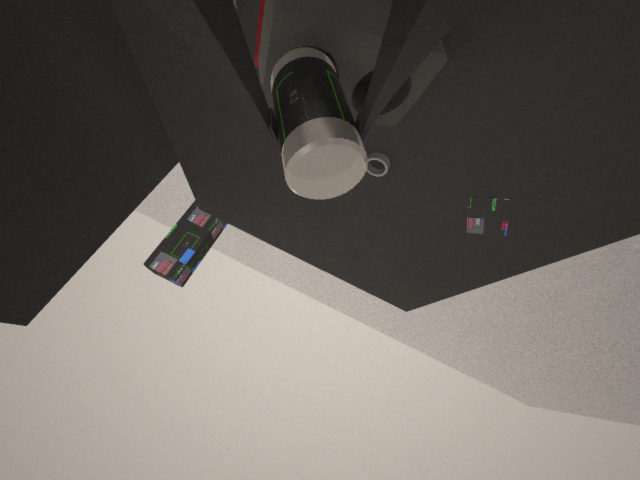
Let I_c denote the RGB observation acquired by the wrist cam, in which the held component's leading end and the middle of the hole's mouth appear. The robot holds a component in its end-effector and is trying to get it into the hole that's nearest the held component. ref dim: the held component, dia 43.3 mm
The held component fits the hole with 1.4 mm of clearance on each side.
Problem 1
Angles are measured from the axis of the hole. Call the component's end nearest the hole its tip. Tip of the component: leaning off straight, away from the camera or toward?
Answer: Away
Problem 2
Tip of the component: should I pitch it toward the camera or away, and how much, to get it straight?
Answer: Toward, 11°
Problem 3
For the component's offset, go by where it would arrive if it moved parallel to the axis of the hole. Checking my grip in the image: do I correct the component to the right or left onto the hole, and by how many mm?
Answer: Right, 2.1 mm
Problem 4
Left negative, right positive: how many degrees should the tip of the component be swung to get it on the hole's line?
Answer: 4°
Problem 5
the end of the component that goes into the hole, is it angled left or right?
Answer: left
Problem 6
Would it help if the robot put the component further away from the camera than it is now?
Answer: Yes
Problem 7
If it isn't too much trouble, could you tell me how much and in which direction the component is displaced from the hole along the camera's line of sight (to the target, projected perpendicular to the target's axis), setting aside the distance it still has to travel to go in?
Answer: 7.6 mm toward the camera
